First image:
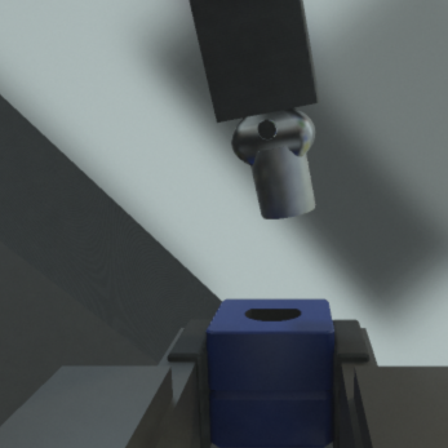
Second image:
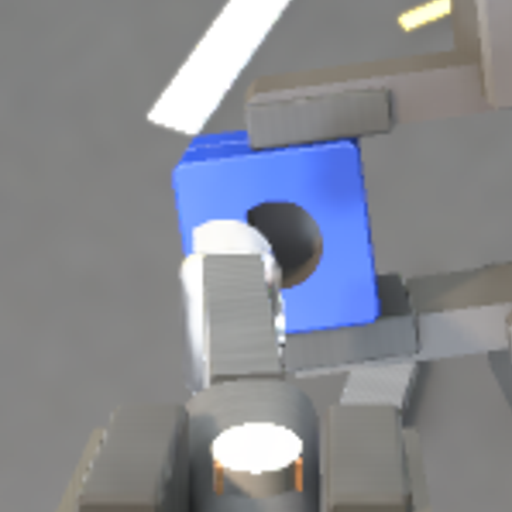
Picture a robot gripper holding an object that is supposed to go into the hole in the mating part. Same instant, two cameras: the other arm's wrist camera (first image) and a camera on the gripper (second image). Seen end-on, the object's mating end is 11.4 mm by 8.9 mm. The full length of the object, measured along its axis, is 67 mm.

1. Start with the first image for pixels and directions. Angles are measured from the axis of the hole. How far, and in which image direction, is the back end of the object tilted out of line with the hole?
11° to the left

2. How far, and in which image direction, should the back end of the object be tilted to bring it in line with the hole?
11° to the right

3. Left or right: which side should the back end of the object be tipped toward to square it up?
Right

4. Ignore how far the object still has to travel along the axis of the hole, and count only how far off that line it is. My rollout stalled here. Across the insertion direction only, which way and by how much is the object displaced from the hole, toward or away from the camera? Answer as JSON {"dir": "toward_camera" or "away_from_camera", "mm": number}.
{"dir": "away_from_camera", "mm": 4.8}

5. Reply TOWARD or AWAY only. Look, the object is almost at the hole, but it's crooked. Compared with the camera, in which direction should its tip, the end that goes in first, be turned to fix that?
TOWARD

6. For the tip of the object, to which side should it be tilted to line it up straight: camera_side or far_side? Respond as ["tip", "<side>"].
["tip", "camera_side"]

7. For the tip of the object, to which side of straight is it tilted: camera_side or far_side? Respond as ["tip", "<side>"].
["tip", "far_side"]

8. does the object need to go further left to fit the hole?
yes

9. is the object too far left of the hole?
no

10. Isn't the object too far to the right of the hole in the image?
Yes
